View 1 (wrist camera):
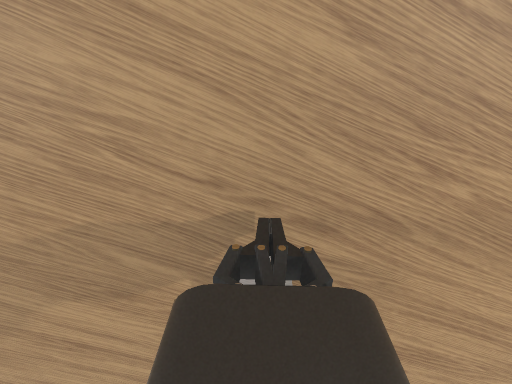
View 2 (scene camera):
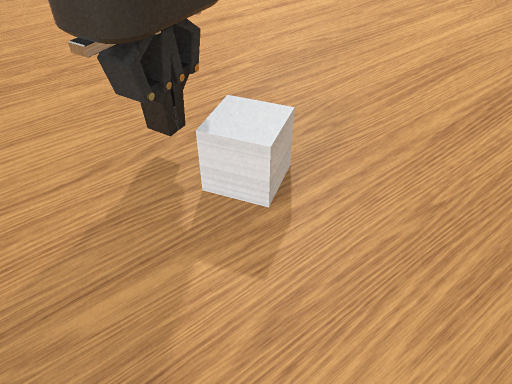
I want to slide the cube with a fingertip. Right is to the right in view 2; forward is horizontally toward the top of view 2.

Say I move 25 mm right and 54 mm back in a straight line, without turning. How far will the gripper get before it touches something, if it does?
About 37 mm
